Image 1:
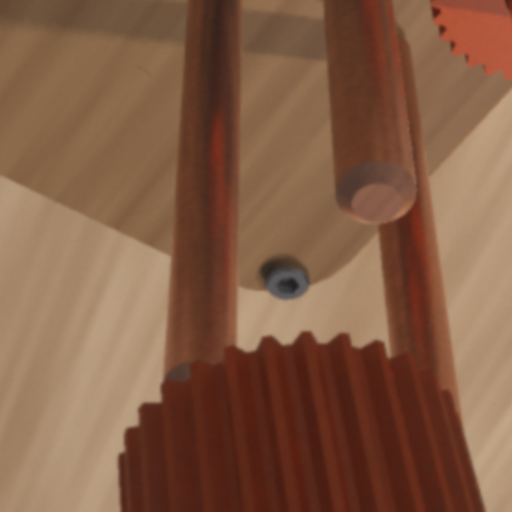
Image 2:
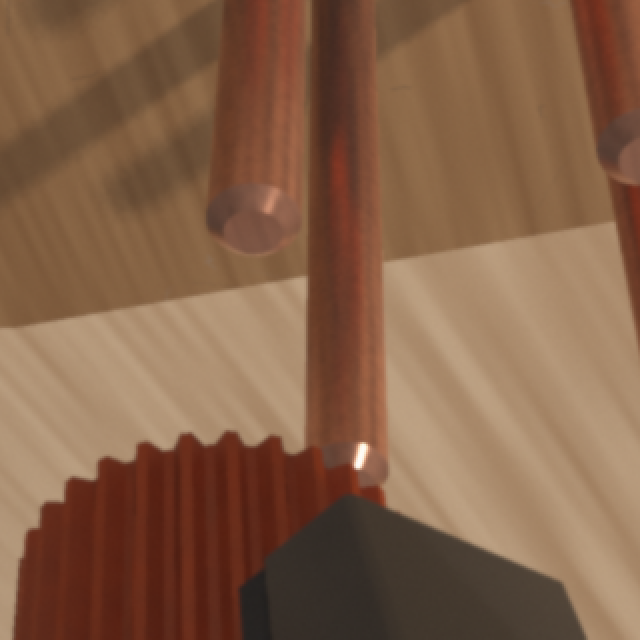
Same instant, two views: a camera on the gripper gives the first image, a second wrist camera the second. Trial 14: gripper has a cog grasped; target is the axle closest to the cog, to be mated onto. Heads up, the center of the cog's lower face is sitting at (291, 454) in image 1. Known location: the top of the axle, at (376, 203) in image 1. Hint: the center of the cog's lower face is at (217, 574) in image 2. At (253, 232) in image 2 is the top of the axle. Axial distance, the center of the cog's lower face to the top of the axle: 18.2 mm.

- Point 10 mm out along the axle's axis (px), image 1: (387, 309)
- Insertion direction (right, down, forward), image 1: [-0.04, -0.59, 0.81]
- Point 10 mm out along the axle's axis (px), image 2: (246, 362)
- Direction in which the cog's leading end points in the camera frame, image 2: [-0.03, -0.58, 0.82]
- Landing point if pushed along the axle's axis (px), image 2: (232, 318)
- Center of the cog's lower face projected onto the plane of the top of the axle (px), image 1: (286, 243)
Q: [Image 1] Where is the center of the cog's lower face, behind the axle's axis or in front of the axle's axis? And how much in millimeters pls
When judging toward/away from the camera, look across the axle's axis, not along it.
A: Behind, 3.1 mm
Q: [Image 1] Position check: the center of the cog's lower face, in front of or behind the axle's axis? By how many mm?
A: Behind, 3.1 mm
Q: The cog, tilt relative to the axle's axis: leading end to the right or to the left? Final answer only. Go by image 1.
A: Left
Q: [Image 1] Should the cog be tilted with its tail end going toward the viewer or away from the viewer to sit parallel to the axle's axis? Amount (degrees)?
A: Toward, 0.8 degrees
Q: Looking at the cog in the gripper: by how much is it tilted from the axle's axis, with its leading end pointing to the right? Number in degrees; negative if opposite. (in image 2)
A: -4.1
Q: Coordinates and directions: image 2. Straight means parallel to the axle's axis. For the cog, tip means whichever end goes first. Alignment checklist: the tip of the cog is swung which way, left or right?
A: left
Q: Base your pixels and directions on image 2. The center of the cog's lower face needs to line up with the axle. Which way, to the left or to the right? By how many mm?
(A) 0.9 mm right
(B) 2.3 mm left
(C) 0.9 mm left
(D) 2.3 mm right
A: A
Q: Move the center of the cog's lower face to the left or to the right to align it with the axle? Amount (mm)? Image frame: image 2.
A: Right, 0.9 mm
